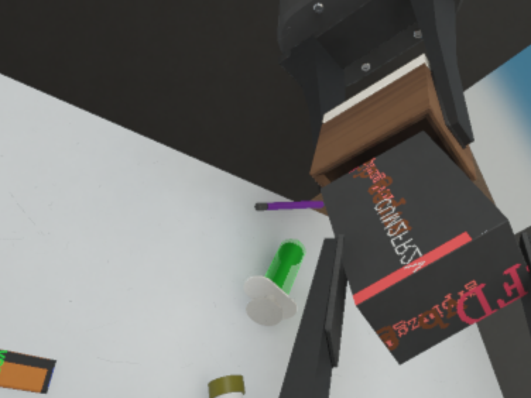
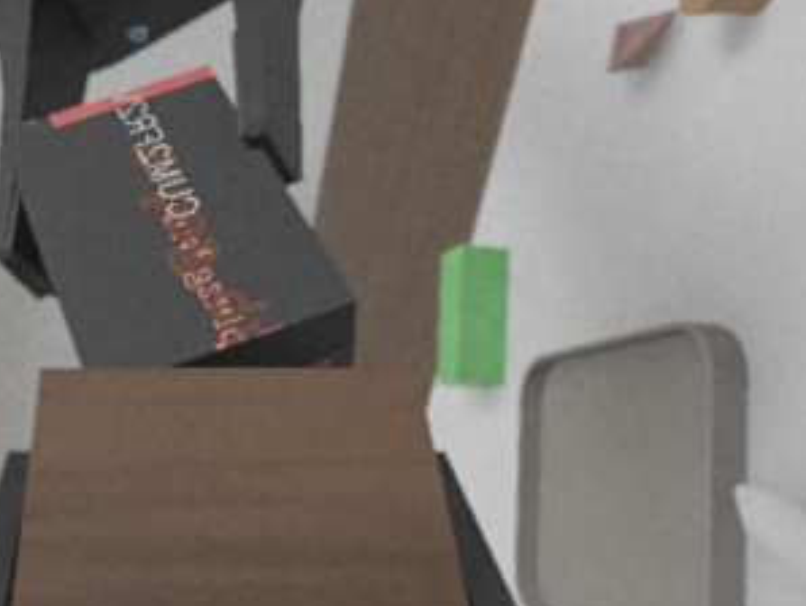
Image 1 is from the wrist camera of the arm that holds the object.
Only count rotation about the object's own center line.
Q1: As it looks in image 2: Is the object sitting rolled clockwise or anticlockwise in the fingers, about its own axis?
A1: clockwise

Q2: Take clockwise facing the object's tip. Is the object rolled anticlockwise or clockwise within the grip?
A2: clockwise

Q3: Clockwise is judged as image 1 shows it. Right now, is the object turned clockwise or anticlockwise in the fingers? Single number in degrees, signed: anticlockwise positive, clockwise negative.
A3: 24.3
